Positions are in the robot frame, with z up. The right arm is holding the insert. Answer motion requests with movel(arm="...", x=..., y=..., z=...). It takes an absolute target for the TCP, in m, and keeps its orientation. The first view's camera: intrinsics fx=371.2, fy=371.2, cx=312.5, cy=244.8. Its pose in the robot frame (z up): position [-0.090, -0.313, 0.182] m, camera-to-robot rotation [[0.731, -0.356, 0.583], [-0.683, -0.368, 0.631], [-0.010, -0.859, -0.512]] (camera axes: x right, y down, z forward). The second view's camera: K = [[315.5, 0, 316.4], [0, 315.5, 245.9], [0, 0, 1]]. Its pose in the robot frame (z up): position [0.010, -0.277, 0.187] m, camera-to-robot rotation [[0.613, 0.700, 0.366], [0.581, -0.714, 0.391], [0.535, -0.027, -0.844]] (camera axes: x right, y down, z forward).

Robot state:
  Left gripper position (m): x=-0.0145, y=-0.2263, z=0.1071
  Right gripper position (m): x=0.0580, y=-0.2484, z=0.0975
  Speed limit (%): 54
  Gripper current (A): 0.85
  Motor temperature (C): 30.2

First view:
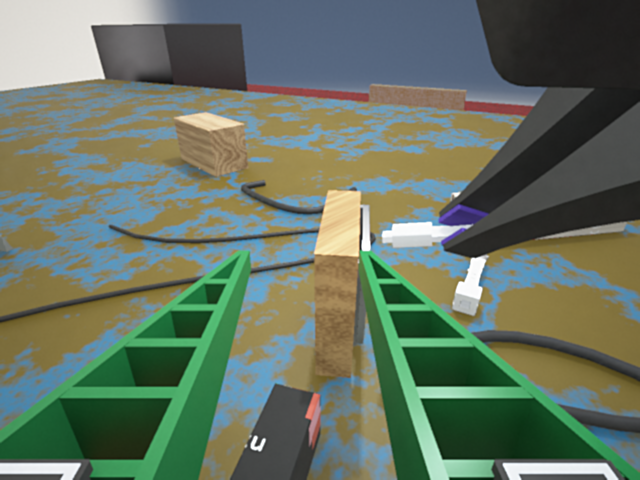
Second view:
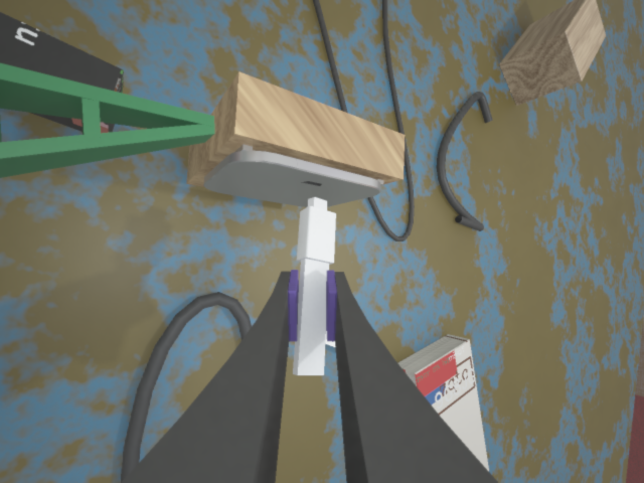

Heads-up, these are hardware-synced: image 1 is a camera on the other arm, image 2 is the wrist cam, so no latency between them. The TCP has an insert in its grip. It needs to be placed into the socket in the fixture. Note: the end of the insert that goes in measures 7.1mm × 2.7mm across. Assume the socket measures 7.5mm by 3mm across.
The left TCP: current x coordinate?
-0.0145
